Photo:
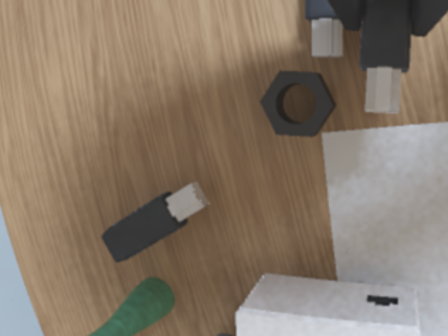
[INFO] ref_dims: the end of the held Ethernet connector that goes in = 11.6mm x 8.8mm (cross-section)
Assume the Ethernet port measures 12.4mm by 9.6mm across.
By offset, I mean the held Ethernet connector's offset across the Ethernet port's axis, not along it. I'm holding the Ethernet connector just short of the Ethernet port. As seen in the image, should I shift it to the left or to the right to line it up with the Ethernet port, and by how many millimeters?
To the right, 6.0 mm

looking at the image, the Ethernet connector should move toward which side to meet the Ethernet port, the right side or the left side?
the right side

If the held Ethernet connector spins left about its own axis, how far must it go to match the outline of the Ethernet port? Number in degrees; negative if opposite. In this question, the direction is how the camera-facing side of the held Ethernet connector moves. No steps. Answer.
2

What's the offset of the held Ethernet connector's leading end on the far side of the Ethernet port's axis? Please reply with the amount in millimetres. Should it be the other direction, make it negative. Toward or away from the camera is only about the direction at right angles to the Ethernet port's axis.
-7.3

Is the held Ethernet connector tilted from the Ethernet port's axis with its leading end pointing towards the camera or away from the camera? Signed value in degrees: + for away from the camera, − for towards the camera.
-7
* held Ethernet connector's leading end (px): (381, 112)
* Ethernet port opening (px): (382, 299)
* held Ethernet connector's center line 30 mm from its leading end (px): (386, 28)
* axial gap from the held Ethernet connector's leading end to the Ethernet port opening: 72.4 mm
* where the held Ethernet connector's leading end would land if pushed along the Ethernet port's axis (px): (366, 306)
